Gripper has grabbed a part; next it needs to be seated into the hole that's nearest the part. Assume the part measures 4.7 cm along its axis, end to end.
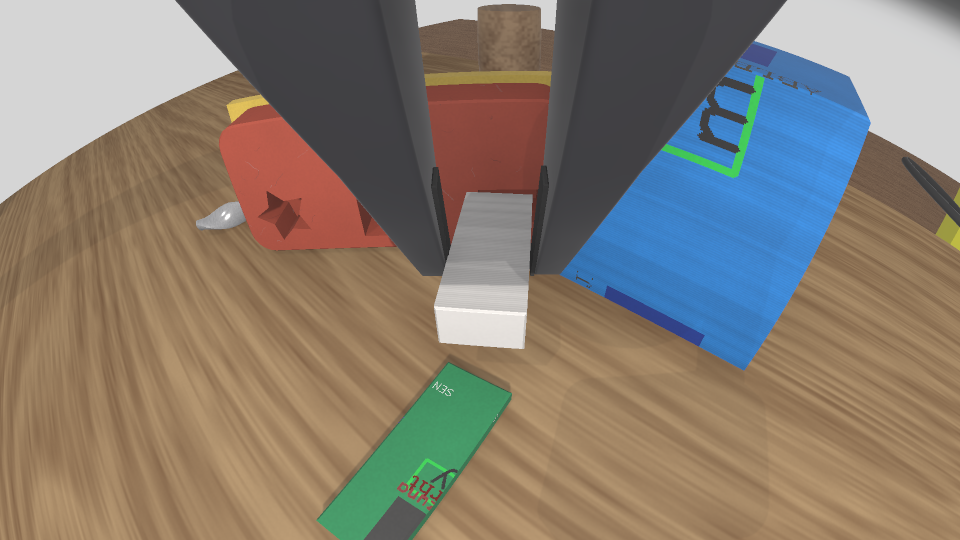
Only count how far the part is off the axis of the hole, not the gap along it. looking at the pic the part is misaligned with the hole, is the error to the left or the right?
to the left

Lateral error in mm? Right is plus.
-3.2 mm

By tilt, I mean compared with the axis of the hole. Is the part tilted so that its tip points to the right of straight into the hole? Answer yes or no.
yes

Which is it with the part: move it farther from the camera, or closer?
Move it farther from the camera, 5.5 mm.

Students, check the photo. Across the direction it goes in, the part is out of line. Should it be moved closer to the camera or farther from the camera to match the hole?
Farther

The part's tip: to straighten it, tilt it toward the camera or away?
Toward, by 2°.

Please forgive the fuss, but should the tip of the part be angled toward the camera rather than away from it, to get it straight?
Yes

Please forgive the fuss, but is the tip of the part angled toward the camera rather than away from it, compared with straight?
No
